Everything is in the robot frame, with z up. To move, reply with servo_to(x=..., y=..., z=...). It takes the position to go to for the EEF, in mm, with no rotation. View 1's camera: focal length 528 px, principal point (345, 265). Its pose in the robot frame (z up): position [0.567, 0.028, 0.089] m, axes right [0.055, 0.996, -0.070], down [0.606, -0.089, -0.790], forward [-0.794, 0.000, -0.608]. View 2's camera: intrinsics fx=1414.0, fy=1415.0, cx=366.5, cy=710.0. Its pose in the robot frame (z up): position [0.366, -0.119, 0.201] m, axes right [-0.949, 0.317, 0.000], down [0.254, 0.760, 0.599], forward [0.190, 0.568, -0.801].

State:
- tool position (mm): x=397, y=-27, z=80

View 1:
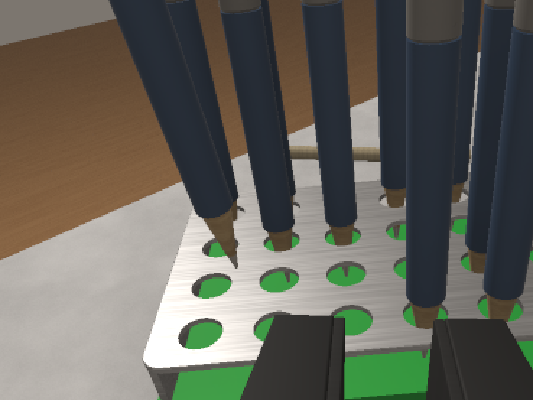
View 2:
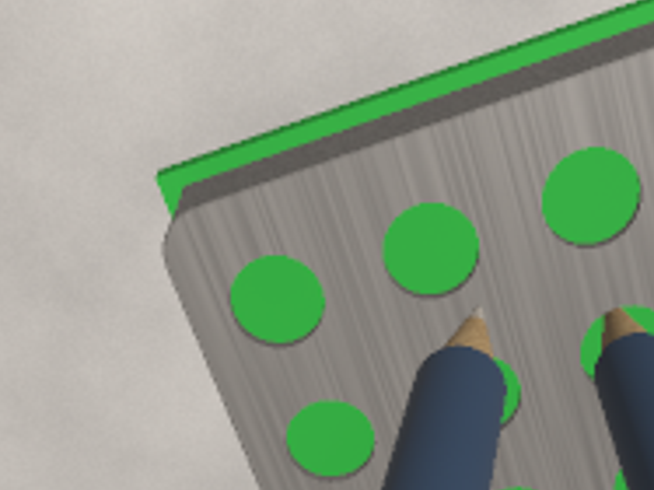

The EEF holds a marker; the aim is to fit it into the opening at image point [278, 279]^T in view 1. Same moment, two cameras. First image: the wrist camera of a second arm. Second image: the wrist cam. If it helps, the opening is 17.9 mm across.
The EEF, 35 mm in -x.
servo_to(x=362, y=-27, z=80)

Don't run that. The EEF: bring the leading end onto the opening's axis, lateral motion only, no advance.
servo_to(x=402, y=-8, z=80)
